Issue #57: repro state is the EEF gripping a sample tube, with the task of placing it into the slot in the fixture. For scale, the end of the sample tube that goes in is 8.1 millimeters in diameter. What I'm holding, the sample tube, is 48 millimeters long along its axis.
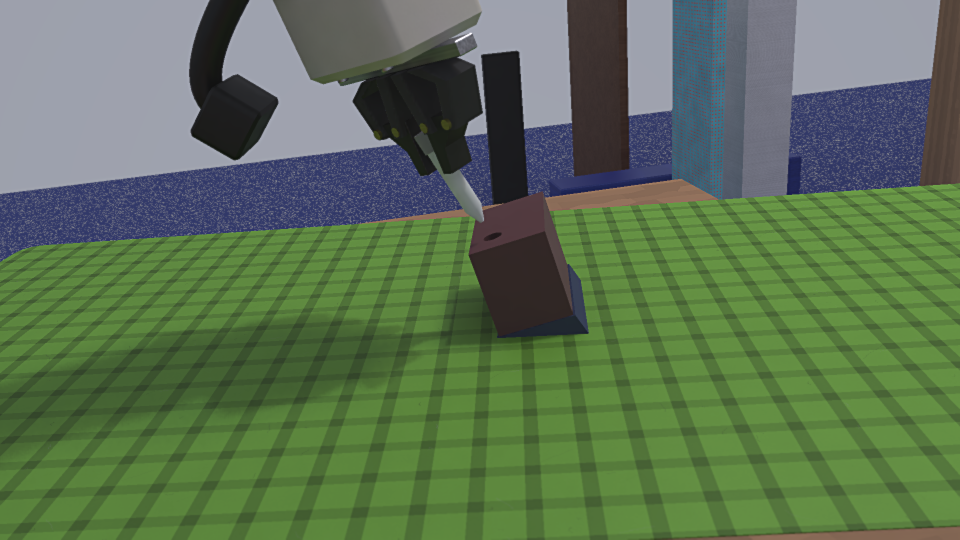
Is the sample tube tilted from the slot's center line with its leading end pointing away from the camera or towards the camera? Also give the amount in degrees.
4 degrees towards
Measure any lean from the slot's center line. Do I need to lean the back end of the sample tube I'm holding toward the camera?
Yes.
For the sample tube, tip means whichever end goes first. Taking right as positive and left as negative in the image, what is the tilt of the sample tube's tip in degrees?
13°
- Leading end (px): (482, 221)
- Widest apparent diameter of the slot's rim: 19 px
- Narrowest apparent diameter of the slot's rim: 6 px
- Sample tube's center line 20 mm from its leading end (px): (458, 184)
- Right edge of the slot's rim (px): (501, 233)
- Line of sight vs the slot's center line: 73 degrees
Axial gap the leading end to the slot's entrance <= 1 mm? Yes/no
No
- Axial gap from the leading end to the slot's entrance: 8.9 mm
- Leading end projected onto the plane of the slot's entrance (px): (488, 239)
